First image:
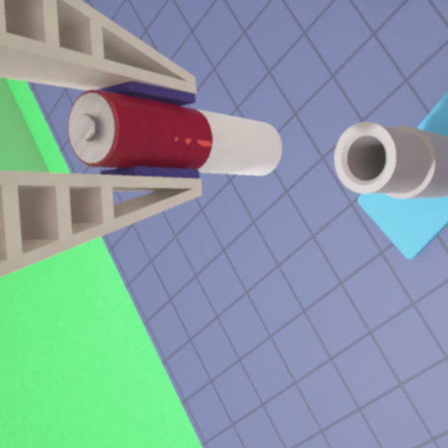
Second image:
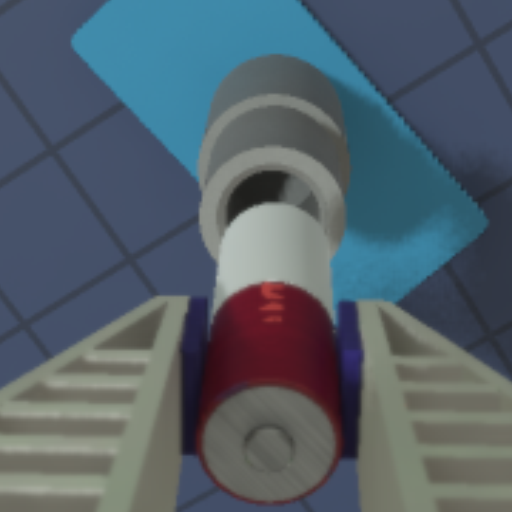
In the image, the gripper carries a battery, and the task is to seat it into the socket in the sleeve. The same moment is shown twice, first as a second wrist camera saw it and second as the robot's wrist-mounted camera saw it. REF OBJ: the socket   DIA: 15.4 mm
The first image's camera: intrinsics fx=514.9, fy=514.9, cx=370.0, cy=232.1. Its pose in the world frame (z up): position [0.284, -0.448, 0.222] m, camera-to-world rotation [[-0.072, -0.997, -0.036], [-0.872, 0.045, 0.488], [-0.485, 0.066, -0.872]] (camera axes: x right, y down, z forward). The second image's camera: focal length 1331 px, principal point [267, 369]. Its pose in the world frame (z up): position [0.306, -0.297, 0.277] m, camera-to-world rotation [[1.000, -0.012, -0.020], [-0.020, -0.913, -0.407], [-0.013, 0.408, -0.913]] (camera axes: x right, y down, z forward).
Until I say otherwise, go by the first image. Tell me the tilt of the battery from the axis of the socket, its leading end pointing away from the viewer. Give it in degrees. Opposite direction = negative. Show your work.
If it were straight, the battery would be seen about 41° from end-on
It's seen about 38° from end-on
Its rear end leans 41 - 38 = 3° toward the viewer, so its leading end points away from the viewer
=> 3

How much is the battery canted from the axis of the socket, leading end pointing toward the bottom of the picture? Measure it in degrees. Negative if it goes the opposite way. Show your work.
Leading end at [261, 149]
50 mm back along its center line: [90, 128]
If it were straight, that would be at [82, 128]
The difference has a component of 1.7 px toward the top of the picture
At about 5.42 px/mm, that's 1.7 / 5.42 = 0.3 mm
Its rear end leans asin(0.3 / 50) = 0° that way
=> 0

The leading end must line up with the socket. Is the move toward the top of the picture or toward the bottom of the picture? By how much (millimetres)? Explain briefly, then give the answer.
Leading end at [261, 149], socket at [364, 157]
Gap along the axis ≈ 41.8 mm
Pushed straight in, it lands at [342, 158]
Its miss has a component of 2.8 px toward the bottom of the picture
Scale that way ≈ 2.98 px/mm
Offset = 2.8 / 2.98 = 0.9 mm
=> Up, 0.9 mm

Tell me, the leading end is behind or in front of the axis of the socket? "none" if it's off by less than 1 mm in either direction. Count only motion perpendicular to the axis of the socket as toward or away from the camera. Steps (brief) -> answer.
The first image: leading end at [261, 149], socket at [364, 157]
The second image: leading end at [274, 253], socket at [272, 218]
Let g be the gap along the axis, d the offset away from the first image's camera, and s the offset downward in the first image
s ≈ 0.9 mm
In the first image it looks 28.1 mm out along the axis: 0.5 g + 0.87 d = 28.1
In the second image it looks 4.6 mm out along the axis: 0.3 g - 0.94 d - 0.16 s = 4.6
Solving: g = 41.8 mm, d = 8.3 mm
=> Behind
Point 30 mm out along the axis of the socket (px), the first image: [311, 151]
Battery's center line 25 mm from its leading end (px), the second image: [272, 335]
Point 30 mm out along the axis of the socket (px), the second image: [270, 283]
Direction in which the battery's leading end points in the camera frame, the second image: [0.02, -0.45, 0.89]
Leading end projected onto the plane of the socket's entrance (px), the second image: [277, 167]
